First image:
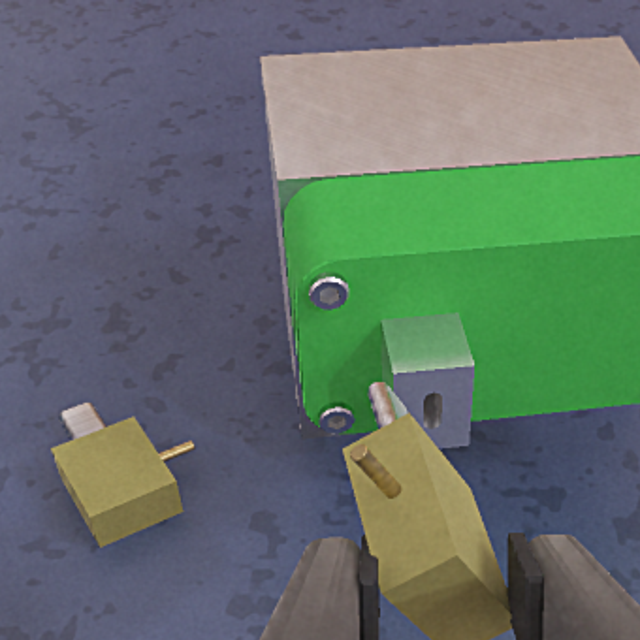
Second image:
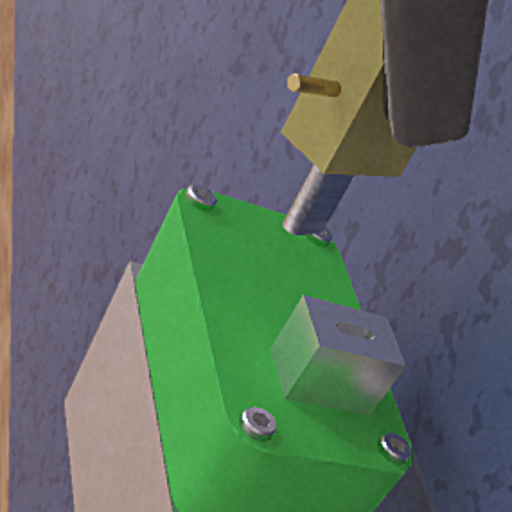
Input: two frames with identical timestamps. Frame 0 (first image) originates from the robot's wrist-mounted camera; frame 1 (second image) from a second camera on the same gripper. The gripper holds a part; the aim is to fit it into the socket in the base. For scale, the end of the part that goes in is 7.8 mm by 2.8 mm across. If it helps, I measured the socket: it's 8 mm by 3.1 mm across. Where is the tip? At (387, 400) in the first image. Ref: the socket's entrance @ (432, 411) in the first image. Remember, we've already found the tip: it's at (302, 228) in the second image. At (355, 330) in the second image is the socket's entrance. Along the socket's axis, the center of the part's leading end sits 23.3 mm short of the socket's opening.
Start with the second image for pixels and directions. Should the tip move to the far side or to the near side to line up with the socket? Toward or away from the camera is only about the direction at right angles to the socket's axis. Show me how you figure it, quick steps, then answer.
The second image: tip at (302, 228), socket at (355, 330)
The first image: tip at (387, 400), socket at (432, 411)
Let g be the gap along the axis, d the offset away from the second image's camera, and s the offset to the right in the second image
s ≈ -15.6 mm
In the second image it looks 7.8 mm out along the axis: 0.86 g + 0.52 d + 0.03 s = 7.8
In the first image it looks -5.4 mm across the axis (right is positive): 0.72 d - 0.7 s = -5.4
Solving: g = 23.3 mm, d = -22.7 mm
Answer: far side
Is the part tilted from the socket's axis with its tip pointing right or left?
right
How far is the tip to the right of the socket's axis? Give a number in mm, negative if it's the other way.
-15.6
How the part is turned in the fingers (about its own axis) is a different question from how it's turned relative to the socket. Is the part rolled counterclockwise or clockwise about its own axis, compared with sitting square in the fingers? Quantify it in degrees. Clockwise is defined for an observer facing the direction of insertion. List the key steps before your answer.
Across its tip, its midline runs from (296, 222) to (308, 235)
Square in the fingers, that would run from (299, 223) to (304, 234)
So it's rolled about 28° counterclockwise
Answer: counterclockwise, 28°
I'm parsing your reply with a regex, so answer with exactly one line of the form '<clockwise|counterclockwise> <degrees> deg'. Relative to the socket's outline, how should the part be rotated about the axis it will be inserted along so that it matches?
clockwise 28 deg
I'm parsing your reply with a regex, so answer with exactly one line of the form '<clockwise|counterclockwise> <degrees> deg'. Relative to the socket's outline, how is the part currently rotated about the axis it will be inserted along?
counterclockwise 28 deg
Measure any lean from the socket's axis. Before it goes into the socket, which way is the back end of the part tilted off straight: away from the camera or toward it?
The back end is tilted 4° away from the camera.
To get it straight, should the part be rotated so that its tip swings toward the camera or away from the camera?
Away from the camera
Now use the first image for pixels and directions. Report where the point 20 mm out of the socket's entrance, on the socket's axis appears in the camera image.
(456, 501)
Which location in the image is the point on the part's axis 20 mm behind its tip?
(424, 516)
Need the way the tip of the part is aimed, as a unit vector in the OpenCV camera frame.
[-0.25, -0.72, 0.65]
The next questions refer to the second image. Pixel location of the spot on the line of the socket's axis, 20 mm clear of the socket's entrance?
(412, 245)
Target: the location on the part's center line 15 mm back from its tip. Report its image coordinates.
(351, 139)
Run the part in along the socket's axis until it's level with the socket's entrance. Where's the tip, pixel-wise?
(235, 342)
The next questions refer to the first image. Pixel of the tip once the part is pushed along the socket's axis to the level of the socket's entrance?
(363, 290)
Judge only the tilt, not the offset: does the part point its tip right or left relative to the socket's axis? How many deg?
left, 4°
